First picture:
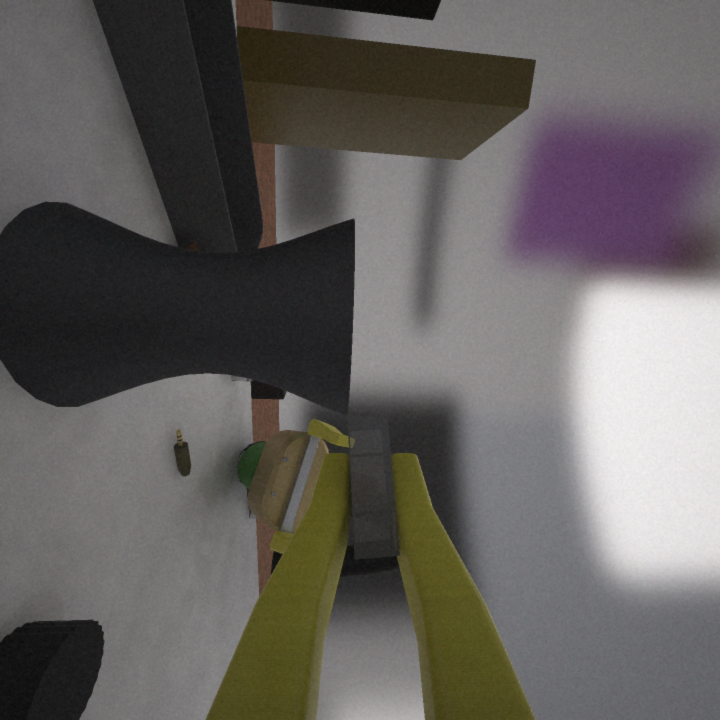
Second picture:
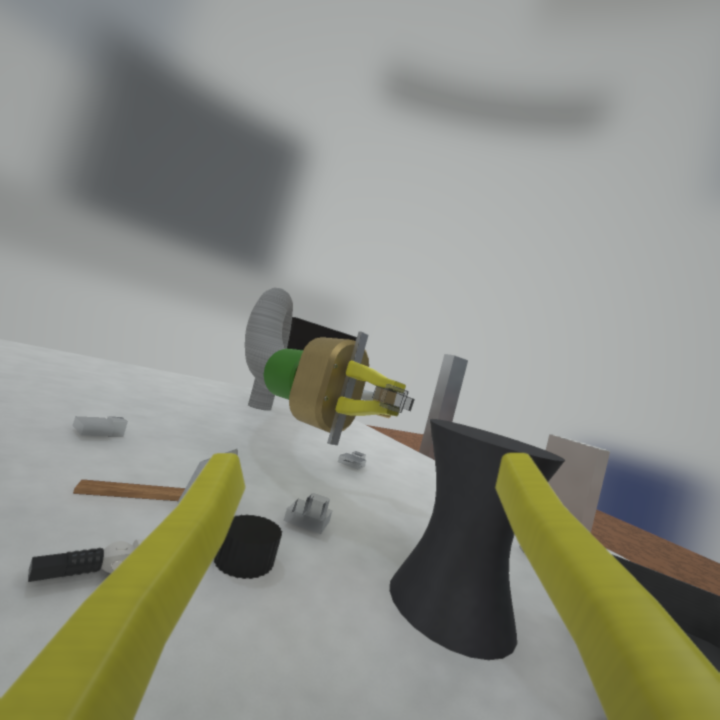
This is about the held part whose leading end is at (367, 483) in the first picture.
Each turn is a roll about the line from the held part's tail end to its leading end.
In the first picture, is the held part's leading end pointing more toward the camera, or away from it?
Away
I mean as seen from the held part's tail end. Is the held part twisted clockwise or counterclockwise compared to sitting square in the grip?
Counterclockwise
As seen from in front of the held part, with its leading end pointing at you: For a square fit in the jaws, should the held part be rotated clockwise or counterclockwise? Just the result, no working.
Counterclockwise
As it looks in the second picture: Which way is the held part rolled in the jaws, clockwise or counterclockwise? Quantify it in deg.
Clockwise, 4°
